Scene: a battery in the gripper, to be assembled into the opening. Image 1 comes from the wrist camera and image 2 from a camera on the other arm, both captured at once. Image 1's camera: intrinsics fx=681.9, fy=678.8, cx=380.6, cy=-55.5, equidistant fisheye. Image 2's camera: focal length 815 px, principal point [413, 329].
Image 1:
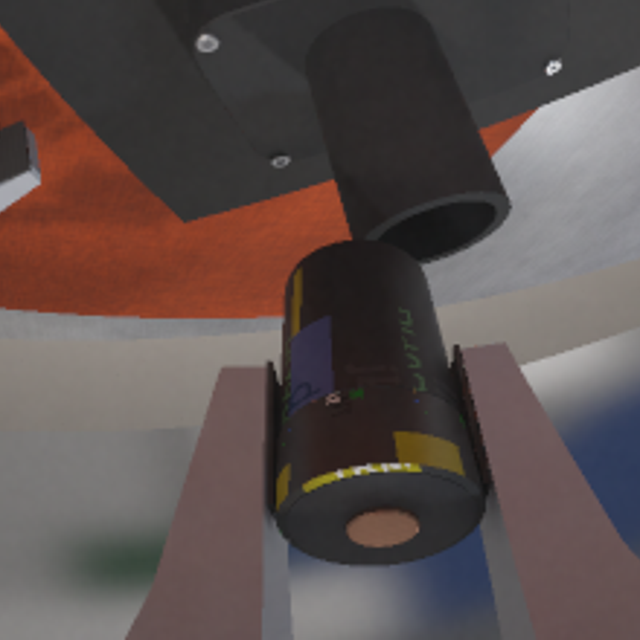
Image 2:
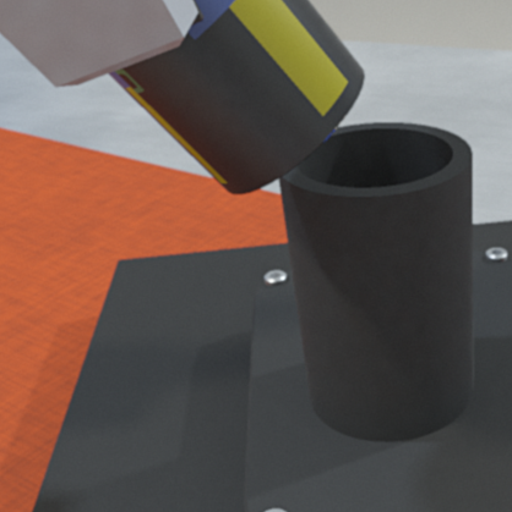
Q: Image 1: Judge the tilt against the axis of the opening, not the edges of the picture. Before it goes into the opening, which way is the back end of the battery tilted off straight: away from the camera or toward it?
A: The back end is tilted 34° toward the camera.

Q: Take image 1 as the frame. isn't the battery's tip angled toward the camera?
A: no

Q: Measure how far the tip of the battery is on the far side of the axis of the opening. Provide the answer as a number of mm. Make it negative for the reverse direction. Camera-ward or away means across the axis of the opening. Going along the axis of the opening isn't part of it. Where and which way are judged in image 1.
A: -12
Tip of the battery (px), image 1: [356, 295]
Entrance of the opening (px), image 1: [435, 233]
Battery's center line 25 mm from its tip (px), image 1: [367, 391]
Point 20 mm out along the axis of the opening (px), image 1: [467, 320]
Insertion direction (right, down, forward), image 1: [-0.27, -0.64, 0.72]
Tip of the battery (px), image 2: [294, 129]
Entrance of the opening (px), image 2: [374, 155]
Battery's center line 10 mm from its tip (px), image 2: [246, 75]
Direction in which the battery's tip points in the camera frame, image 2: [0.58, 0.60, 0.54]
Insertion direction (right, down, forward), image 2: [0.04, 0.83, 0.55]
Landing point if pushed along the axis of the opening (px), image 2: [304, 205]
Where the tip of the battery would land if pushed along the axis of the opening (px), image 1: [340, 239]
